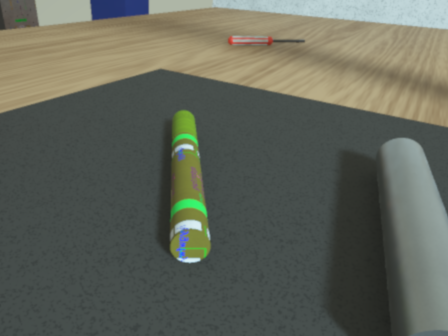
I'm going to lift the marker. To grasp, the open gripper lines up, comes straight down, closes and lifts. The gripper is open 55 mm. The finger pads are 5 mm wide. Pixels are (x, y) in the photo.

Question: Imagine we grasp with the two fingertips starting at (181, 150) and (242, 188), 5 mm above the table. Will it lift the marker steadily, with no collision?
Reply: No.
